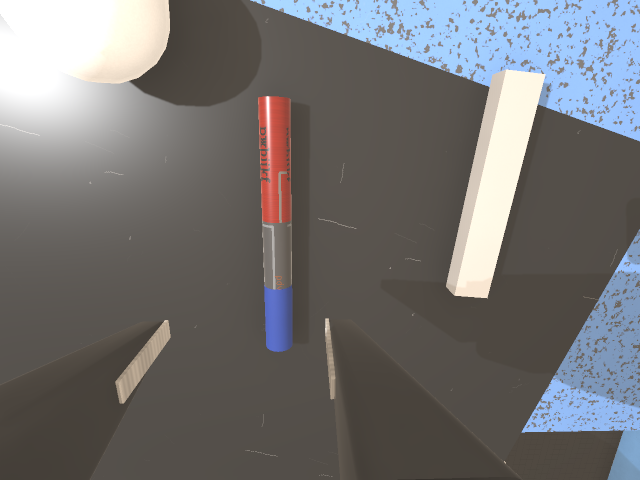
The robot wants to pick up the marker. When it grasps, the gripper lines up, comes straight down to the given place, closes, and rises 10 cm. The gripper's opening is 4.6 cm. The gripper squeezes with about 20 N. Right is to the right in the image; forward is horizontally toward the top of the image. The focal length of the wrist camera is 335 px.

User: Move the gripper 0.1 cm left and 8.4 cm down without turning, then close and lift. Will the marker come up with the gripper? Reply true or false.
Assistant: false

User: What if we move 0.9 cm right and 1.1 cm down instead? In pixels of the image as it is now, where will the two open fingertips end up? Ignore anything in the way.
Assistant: [211, 310] and [350, 308]

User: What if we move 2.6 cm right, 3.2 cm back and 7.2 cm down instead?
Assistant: [281, 308] and [368, 307]

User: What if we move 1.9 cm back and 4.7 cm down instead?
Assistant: [217, 310] and [320, 309]

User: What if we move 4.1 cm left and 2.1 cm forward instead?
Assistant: [9, 263] and [179, 262]

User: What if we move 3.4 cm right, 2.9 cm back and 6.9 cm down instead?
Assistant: [295, 306] and [383, 305]

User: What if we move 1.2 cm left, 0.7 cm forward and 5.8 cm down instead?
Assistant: [192, 247] and [294, 247]

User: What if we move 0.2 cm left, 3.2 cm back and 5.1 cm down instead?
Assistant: [216, 332] and [315, 330]
